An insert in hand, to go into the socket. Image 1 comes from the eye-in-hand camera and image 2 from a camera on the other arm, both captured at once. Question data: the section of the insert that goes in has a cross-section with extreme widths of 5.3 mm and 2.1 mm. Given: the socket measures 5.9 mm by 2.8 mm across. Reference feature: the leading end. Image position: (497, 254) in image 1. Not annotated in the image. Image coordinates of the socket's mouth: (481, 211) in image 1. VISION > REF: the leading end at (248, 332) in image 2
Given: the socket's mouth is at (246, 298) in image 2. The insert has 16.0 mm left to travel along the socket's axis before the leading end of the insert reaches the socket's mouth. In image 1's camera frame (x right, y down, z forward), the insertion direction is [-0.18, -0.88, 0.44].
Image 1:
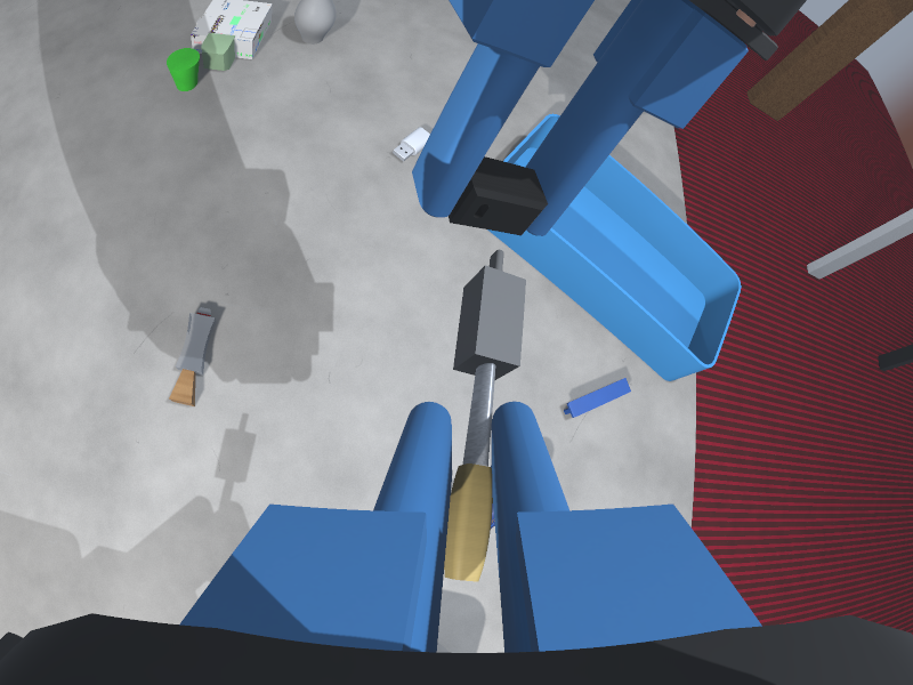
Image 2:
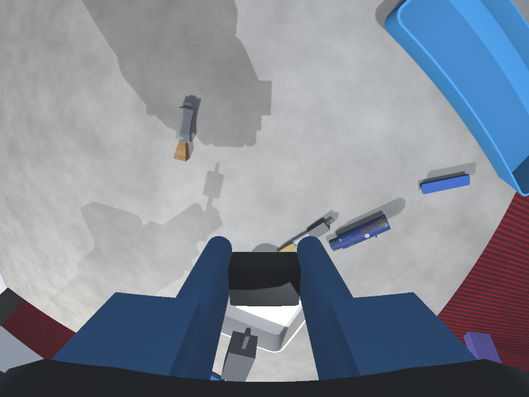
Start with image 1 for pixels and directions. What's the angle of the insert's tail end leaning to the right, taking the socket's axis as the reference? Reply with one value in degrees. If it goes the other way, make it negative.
-18

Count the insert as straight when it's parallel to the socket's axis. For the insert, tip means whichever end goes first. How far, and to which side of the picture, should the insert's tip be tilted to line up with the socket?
18° to the left

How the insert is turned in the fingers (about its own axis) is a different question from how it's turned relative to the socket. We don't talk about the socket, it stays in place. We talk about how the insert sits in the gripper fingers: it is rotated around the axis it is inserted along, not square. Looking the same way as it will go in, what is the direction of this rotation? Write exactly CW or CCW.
CW

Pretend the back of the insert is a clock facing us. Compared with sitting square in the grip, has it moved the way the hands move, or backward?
It has moved the way the hands move, 25°.

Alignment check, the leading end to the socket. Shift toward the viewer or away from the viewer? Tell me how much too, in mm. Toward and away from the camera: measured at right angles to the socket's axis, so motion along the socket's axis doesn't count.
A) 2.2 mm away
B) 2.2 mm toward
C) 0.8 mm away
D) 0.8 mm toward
C

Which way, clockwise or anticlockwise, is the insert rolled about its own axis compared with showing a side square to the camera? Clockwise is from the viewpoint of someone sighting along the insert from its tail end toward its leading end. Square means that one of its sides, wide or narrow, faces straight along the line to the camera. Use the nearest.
clockwise

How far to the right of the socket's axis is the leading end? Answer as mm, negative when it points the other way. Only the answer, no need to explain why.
0.8

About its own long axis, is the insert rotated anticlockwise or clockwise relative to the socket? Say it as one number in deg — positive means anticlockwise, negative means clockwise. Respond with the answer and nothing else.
3
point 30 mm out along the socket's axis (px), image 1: (507, 302)
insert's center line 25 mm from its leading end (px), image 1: (488, 343)
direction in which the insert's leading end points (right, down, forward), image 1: [0.12, -0.91, 0.40]
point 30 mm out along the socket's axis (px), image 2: (248, 354)
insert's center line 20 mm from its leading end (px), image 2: (238, 358)
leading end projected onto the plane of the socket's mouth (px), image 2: (247, 299)
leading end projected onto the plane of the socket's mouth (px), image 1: (483, 208)

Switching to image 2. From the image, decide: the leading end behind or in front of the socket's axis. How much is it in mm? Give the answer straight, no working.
1.1 mm in front

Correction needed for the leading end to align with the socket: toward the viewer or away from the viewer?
away

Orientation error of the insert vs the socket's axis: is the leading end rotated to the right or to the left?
right

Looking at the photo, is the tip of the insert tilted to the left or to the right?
To the right.
